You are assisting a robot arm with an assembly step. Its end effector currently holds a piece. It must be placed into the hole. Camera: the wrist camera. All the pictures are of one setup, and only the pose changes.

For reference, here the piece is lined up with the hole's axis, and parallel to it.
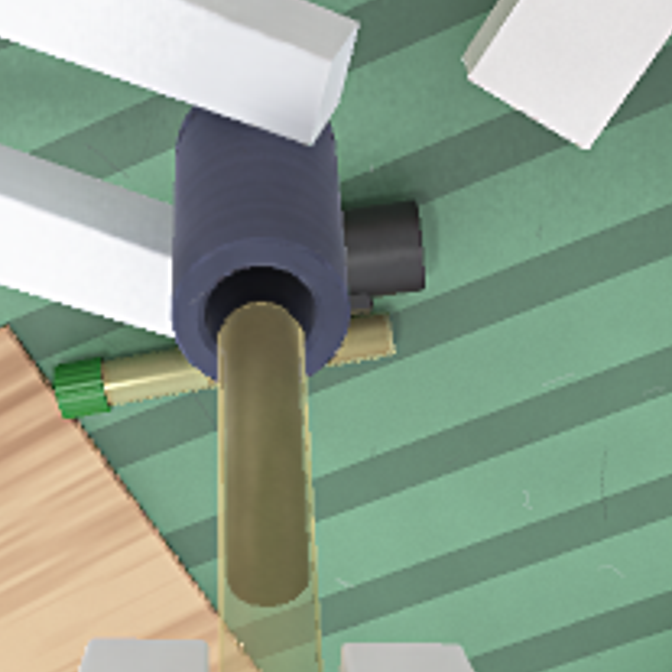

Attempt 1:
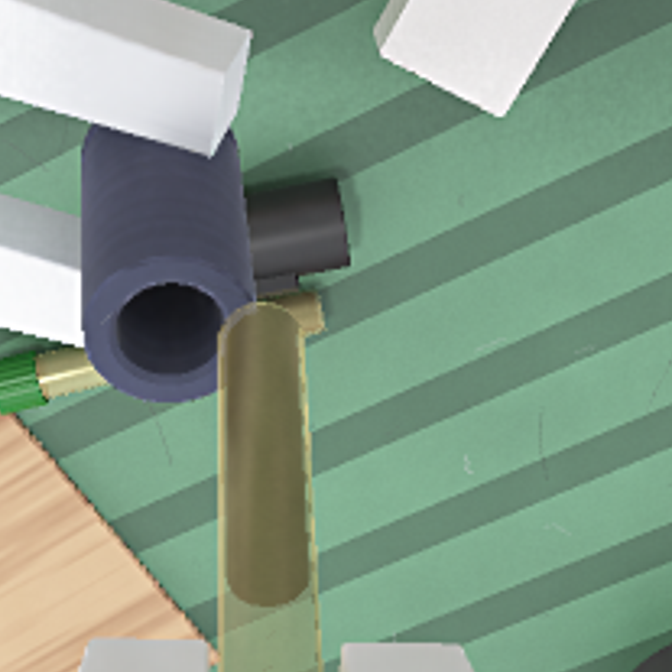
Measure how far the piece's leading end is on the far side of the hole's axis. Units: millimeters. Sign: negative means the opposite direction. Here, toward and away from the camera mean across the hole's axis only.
-1.6

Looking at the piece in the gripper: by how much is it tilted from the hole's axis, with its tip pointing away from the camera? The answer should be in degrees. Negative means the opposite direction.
2

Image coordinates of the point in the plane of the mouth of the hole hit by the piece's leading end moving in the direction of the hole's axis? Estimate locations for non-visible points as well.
x=258, y=312

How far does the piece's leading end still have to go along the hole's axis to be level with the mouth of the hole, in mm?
3.8 mm

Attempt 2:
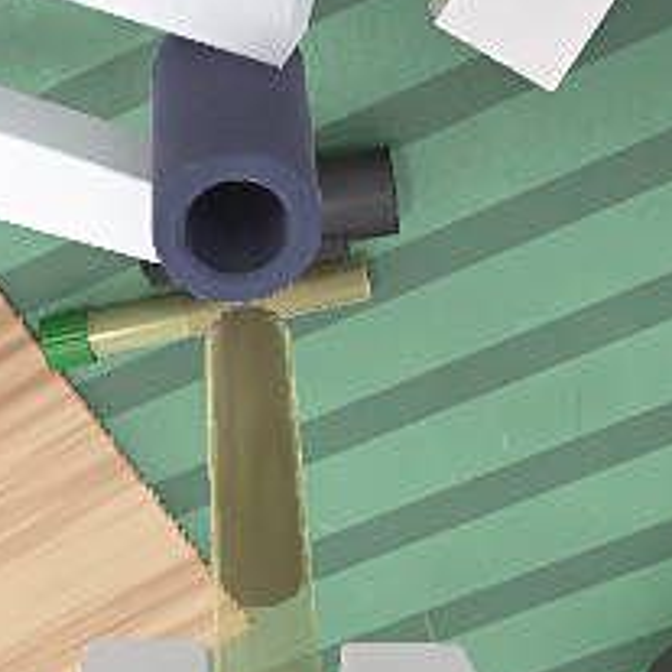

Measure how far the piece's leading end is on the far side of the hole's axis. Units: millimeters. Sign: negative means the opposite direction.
1.5

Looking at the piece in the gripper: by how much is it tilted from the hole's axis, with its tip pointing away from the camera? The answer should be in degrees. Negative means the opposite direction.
0

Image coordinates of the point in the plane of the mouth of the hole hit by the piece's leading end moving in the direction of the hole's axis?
x=242, y=243

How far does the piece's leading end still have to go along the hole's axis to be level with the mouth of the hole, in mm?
16.8 mm
